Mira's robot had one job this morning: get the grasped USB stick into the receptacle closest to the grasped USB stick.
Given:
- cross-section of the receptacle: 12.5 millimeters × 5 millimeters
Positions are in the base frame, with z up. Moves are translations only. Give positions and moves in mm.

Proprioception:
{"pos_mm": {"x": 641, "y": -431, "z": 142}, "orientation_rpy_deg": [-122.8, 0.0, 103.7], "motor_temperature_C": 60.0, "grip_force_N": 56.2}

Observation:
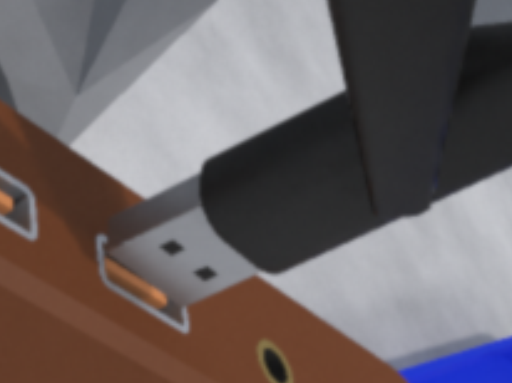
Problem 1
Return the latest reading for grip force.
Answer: 56.2 N
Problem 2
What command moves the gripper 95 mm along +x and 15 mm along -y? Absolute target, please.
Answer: {"x": 736, "y": -446, "z": 142}
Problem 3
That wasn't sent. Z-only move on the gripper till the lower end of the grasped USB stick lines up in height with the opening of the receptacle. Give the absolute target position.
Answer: {"x": 641, "y": -431, "z": 139}
